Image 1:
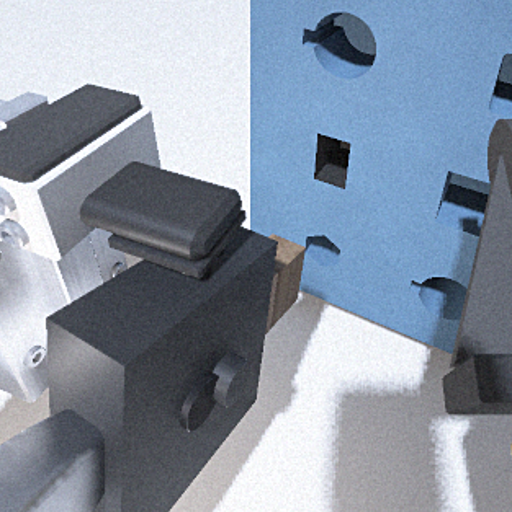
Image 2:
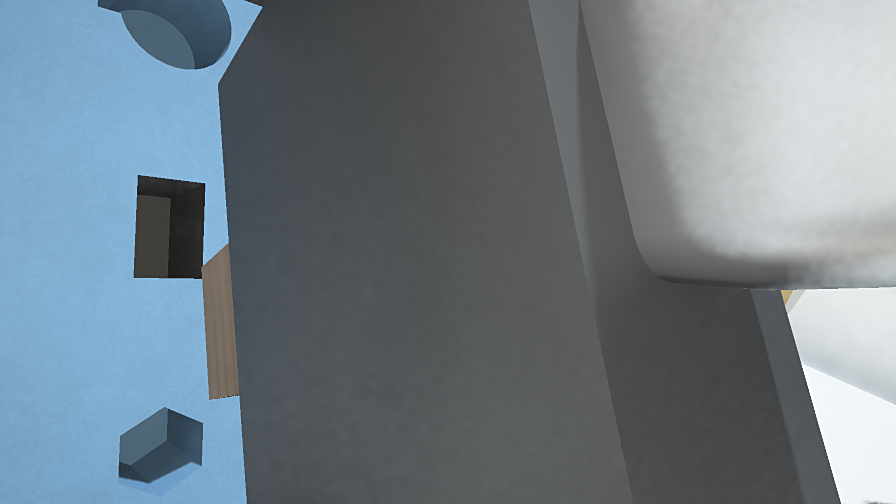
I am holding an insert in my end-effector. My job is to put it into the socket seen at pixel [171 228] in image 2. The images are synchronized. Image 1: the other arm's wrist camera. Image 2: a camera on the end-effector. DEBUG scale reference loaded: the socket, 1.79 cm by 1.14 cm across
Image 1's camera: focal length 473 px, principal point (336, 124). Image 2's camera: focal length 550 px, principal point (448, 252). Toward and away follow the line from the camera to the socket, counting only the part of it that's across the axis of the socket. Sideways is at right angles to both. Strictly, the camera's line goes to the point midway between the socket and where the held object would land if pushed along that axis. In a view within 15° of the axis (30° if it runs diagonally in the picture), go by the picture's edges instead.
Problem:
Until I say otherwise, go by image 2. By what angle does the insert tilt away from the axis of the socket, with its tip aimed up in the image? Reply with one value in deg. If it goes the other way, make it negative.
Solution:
-12.4
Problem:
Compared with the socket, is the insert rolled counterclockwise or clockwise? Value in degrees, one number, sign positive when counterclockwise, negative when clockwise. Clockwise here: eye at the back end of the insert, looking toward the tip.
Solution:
1.4
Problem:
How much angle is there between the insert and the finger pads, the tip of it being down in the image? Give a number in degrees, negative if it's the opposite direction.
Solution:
14.6
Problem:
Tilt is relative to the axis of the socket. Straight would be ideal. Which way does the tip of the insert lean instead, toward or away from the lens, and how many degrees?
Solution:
Away from the lens, 2.6°
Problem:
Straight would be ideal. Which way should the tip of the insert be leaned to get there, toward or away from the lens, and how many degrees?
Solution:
Toward the lens, 2.6°
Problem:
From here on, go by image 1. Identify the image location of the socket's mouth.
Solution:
(331, 161)
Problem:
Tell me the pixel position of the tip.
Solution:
(286, 265)
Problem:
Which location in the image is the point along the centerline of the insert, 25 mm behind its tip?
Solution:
(231, 316)
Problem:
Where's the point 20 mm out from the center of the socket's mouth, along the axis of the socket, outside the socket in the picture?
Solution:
(303, 196)
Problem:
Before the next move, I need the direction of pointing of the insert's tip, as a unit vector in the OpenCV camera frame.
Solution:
[0.43, -0.22, 0.88]
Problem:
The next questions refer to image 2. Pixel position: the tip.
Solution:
(244, 329)
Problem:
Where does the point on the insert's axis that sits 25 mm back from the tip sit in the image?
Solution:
(323, 292)
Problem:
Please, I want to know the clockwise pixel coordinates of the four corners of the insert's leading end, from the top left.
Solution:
(202, 271), (276, 271), (286, 385), (209, 396)
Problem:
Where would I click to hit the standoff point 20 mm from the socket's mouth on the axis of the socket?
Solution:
(208, 218)
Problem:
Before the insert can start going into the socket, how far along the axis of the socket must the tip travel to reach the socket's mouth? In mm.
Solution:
32 mm
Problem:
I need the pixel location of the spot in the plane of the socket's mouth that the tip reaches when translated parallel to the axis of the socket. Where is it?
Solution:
(176, 319)
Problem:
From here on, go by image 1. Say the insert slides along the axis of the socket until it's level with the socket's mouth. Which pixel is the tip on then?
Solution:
(331, 203)
